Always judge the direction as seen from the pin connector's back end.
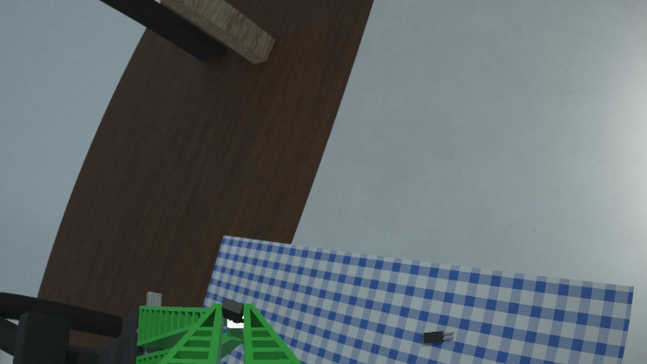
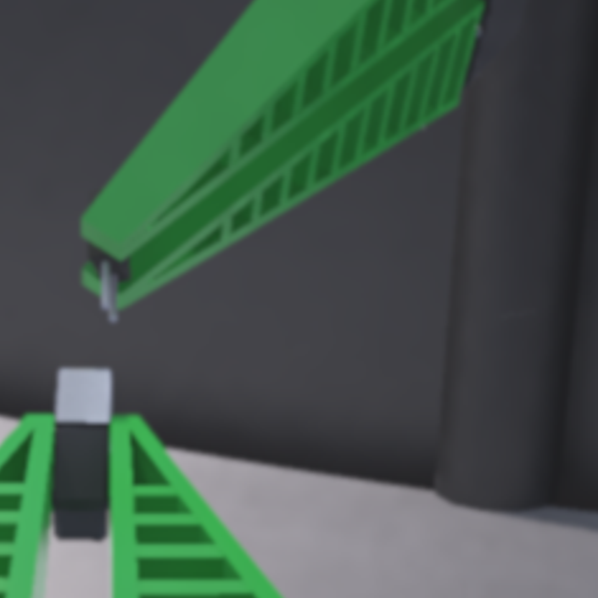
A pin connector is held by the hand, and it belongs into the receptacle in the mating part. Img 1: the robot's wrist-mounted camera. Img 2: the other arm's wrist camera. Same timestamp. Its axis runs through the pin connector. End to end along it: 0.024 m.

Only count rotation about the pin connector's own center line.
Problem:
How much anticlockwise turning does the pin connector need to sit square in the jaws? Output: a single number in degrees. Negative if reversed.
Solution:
+20
